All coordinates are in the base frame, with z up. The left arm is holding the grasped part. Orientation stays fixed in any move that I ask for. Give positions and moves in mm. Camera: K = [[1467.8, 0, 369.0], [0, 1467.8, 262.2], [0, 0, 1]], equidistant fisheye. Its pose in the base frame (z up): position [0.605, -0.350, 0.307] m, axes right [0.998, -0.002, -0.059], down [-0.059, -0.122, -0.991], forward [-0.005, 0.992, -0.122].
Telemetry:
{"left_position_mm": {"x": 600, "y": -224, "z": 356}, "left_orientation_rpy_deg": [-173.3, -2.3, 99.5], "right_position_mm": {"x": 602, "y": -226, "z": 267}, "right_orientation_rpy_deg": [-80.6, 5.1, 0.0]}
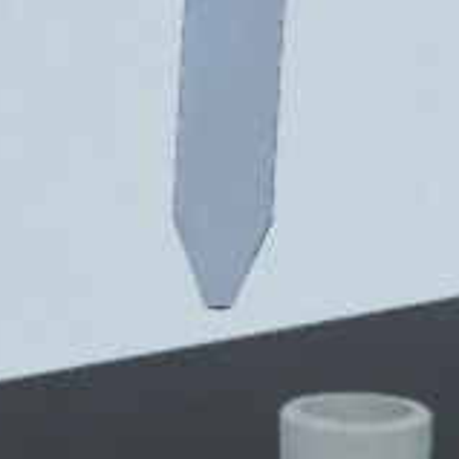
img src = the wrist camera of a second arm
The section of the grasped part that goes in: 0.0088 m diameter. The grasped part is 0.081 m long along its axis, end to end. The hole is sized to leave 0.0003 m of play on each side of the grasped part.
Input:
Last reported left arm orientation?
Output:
[-173.3, -2.3, 99.5]
